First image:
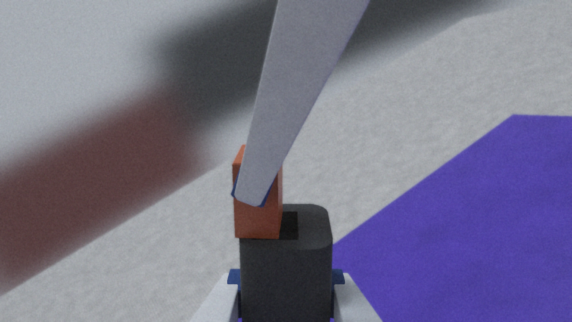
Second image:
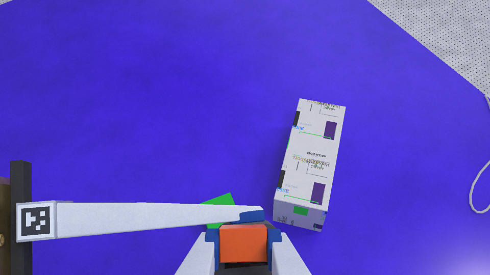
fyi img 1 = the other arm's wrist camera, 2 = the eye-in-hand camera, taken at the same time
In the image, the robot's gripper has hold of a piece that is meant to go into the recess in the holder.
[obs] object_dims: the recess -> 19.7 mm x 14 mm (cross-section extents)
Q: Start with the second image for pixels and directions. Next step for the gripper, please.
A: Twist the piece 3 degrees counterclockwise, as seen from its rear end. Shift the piece 1 mm right and 5 mm down in the image. Then push it straight in.

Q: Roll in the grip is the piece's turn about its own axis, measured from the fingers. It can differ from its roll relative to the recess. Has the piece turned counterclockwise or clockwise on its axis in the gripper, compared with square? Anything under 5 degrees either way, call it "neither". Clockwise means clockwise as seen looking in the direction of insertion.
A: neither
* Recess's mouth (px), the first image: [275, 224]
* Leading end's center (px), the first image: [260, 225]
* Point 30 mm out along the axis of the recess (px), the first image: [275, 132]
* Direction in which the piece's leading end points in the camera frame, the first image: [0.00, 0.95, 0.33]
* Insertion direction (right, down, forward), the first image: [0.00, 0.95, 0.33]
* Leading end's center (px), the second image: [243, 239]
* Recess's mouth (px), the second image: [245, 250]
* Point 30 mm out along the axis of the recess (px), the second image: [245, 260]
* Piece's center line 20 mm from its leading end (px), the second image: [243, 244]
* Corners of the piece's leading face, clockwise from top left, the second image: [222, 225], [263, 224], [264, 253], [222, 254]
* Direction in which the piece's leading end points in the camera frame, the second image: [0.00, 0.15, 0.99]
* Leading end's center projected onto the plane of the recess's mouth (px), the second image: [243, 239]
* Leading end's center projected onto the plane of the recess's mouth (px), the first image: [260, 225]

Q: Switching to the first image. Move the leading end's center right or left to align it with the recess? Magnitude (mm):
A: Right, 5 mm
